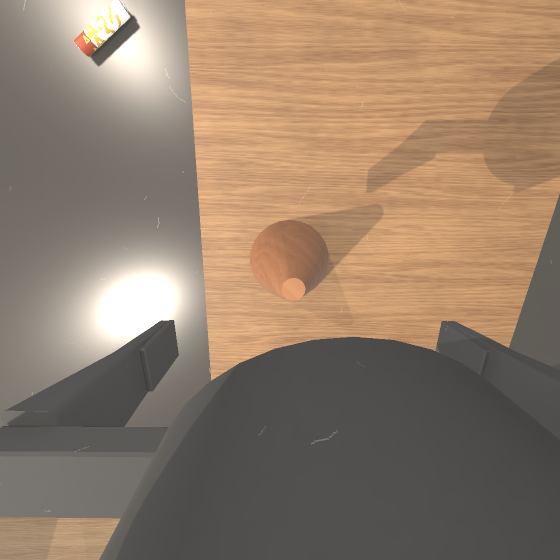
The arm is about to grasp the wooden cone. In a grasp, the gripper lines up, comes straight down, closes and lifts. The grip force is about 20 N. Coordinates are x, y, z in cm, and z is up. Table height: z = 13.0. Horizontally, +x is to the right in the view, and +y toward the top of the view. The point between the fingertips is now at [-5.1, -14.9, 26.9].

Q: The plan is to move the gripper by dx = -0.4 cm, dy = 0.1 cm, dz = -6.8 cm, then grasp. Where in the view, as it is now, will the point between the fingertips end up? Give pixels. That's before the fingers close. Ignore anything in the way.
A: [290, 284]

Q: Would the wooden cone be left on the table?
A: No

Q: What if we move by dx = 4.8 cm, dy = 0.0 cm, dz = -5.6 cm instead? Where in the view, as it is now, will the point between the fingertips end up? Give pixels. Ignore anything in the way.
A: [375, 292]

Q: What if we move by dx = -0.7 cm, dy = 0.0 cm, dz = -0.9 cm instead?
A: [287, 327]
